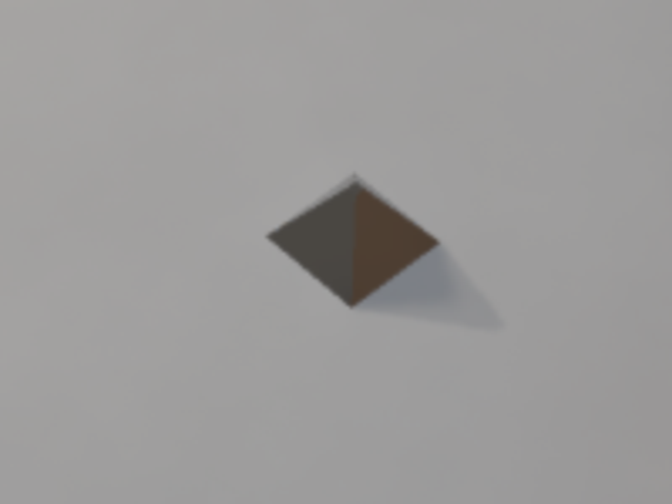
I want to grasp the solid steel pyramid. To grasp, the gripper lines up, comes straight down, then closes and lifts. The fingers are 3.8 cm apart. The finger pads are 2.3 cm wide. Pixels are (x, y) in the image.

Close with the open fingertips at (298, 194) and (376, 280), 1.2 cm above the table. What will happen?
It slips out of the fingers as they lift.
